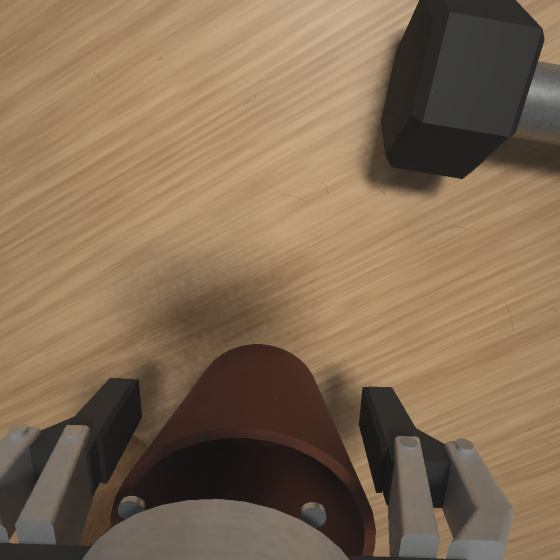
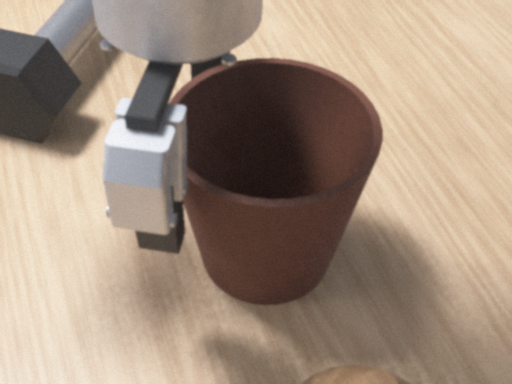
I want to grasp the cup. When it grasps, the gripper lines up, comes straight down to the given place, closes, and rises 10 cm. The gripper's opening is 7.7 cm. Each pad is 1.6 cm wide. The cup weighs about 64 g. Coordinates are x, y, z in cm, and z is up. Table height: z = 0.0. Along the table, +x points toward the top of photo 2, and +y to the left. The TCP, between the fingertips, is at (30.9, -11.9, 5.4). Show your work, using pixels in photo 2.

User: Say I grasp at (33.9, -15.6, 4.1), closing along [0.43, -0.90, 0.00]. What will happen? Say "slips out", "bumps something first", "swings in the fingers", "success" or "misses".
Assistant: Open fingertips: (196, 158) and (347, 111)
Their height above the table: 4.1 cm
Way in: a finger hits the cup at (184, 85).
Answer: bumps something first
